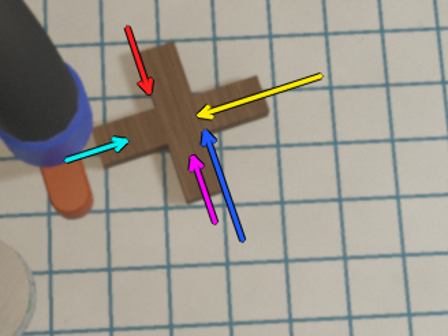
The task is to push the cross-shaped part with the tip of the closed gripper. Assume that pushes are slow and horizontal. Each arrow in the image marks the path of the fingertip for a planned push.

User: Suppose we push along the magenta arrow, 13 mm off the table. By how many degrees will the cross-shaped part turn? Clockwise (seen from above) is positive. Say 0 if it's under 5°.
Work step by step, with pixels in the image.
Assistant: The push goes from (215, 222) to (193, 157).
In the image, it goes mostly up.
The center of mass is at (180, 122).
The push's line passes through the center of mass.
Pushing up, through the center of mass, slides it with almost no turn.
Answer: 0
